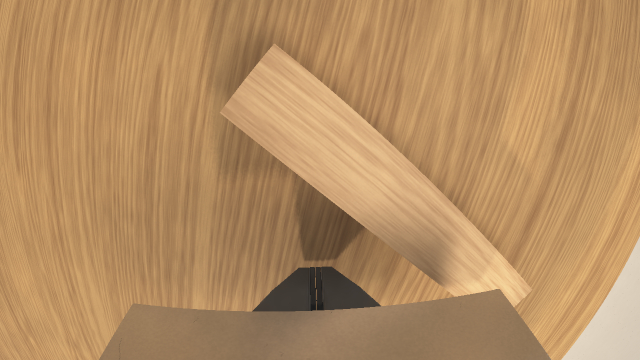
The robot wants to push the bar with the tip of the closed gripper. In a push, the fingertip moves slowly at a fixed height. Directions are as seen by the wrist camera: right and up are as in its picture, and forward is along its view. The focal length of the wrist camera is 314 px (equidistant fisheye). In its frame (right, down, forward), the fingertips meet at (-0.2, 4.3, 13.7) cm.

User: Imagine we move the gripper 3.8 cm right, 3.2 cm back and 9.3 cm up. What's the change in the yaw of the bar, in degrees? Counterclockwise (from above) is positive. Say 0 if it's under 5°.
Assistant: -45

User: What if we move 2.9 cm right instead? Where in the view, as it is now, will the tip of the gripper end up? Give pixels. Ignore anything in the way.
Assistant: (379, 274)
